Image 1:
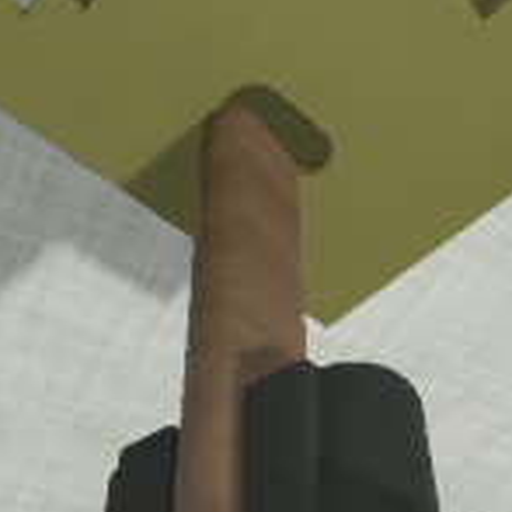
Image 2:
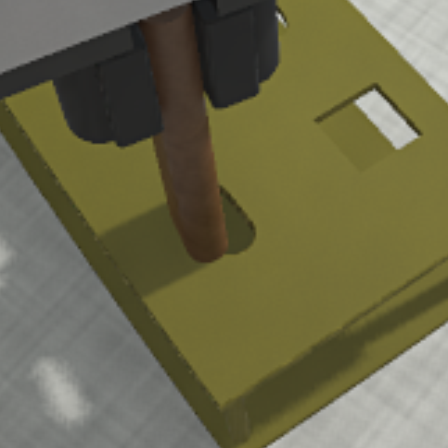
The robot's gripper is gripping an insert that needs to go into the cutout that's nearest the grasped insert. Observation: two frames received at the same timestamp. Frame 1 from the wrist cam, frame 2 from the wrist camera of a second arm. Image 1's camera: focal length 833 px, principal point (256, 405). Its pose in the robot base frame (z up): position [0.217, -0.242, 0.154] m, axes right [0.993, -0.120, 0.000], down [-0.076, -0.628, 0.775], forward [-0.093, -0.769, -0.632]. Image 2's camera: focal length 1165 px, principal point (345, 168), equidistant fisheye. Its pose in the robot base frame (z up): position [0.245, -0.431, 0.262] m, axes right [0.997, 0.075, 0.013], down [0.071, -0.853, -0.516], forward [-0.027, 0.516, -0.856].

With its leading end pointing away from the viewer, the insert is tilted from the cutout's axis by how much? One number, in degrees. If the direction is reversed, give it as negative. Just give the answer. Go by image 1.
0
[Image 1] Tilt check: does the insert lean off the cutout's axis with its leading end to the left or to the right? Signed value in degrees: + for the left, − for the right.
0
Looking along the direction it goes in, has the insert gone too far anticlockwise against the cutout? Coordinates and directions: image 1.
No
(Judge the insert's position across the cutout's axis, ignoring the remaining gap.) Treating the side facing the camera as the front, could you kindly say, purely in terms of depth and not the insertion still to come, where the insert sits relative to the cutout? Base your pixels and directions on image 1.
Behind it
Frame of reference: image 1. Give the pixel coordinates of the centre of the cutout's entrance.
(276, 135)
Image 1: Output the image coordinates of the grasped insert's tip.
(250, 153)
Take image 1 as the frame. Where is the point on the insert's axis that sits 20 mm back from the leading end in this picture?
(250, 237)
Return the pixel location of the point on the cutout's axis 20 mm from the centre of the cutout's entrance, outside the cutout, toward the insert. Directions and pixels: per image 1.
(278, 218)
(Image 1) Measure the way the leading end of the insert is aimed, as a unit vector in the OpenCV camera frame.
[0.00, -0.77, 0.63]
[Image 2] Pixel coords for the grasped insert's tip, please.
(198, 226)
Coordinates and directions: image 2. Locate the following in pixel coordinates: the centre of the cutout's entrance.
(219, 218)
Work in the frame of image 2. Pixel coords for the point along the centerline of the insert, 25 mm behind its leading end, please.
(186, 166)
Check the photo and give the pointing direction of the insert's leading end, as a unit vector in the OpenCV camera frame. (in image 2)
[-0.01, 0.52, 0.86]
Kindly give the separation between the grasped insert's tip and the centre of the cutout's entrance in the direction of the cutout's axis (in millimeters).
0.2
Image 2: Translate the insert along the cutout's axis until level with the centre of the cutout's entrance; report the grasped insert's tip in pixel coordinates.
(198, 227)
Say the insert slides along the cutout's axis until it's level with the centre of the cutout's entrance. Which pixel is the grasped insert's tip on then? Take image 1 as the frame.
(250, 152)
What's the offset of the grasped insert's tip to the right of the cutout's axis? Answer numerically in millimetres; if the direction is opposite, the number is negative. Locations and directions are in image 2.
-4.8
